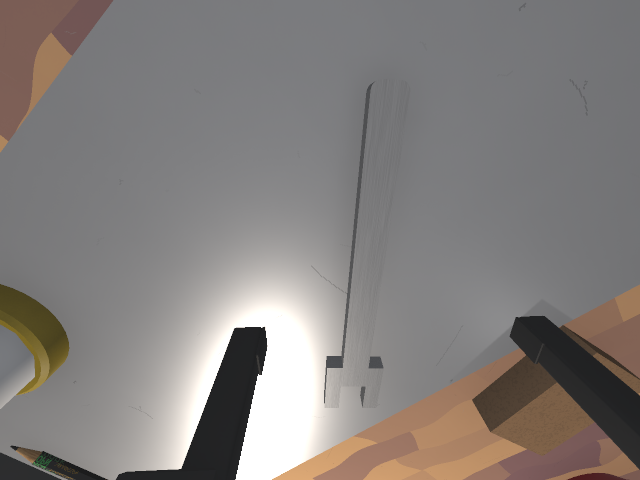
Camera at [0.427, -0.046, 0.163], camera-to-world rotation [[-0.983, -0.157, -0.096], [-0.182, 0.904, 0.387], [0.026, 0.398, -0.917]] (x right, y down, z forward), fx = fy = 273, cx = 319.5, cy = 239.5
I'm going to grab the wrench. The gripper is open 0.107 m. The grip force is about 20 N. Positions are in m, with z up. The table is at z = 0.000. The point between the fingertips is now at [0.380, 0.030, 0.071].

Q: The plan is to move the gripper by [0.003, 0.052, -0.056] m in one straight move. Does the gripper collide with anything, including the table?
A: No

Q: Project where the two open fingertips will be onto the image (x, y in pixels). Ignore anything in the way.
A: [266, 334] and [420, 328]

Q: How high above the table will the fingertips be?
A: 0.015 m

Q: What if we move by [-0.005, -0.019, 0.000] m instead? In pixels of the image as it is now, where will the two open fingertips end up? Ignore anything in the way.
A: [284, 301] and [544, 292]

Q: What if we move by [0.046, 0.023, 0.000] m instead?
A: [158, 362] and [396, 353]

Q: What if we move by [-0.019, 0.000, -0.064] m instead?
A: [310, 268] and [472, 263]
